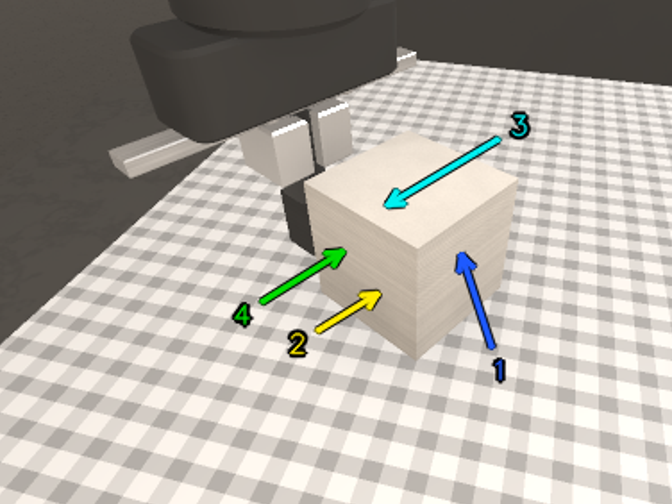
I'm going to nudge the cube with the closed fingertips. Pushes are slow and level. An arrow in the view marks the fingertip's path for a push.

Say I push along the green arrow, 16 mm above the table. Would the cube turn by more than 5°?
Yes
